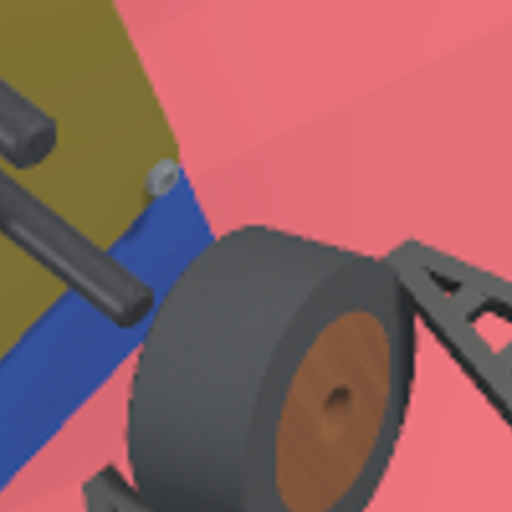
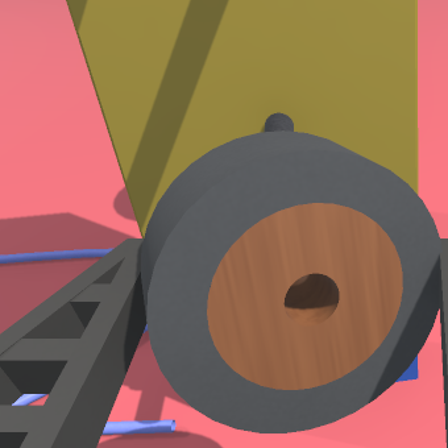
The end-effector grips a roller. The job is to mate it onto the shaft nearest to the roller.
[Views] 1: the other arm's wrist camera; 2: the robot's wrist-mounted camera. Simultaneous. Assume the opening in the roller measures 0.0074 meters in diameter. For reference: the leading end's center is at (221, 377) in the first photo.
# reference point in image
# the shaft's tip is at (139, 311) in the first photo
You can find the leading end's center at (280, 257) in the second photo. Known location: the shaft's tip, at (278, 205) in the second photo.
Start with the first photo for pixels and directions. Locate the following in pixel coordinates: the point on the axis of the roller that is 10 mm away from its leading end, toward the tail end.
(290, 400)
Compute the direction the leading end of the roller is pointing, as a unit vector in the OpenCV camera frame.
[-0.91, -0.29, 0.31]
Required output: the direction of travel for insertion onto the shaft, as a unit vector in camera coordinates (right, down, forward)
[-0.78, -0.60, 0.18]
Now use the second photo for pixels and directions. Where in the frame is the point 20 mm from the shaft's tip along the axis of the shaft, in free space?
(277, 276)
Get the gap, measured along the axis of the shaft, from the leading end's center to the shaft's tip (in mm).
13
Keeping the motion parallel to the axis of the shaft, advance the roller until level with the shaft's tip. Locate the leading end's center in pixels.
(280, 213)
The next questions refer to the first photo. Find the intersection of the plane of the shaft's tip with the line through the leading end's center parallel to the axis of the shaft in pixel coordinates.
(143, 315)
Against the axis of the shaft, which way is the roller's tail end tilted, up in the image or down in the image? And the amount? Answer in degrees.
18° up
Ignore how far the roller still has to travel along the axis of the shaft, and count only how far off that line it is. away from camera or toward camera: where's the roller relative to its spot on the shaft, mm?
away from camera, 2 mm
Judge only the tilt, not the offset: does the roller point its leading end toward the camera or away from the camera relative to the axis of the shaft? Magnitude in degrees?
11° away
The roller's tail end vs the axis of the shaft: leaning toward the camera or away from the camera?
toward
